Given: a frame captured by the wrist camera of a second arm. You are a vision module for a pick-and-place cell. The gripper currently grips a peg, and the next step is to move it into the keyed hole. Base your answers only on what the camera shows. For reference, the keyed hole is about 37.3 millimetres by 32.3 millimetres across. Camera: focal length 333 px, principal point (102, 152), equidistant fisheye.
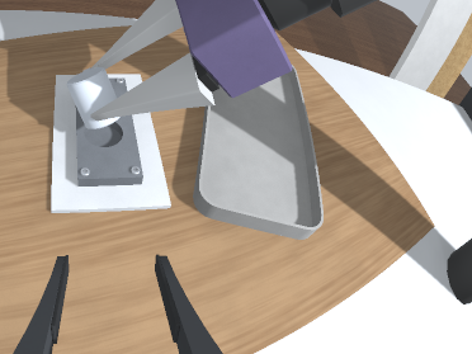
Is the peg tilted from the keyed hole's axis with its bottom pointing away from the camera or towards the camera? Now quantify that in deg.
Towards, 22°

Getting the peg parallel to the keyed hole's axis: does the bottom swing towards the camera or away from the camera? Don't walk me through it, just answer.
Away

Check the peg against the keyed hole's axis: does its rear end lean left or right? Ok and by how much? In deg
Left, 25°

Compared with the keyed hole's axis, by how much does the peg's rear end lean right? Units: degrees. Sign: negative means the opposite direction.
-25
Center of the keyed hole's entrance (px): (103, 132)
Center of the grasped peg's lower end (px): (104, 119)
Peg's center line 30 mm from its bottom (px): (89, 86)
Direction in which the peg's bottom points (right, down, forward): [0.37, 0.82, 0.43]
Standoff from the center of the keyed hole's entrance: 14.9 mm
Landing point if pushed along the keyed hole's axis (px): (103, 132)
